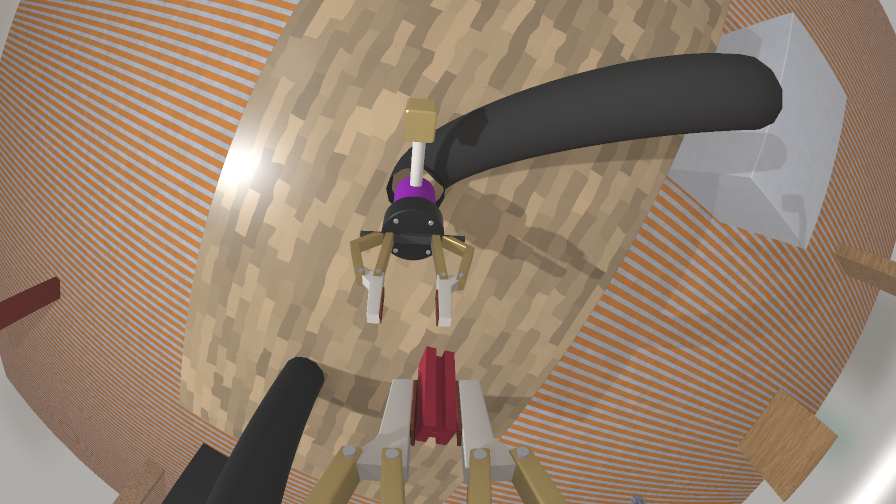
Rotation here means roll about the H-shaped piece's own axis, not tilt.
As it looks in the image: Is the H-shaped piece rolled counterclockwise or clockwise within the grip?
Clockwise
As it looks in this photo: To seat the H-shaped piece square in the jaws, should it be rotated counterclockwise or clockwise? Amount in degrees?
Counterclockwise, 17°
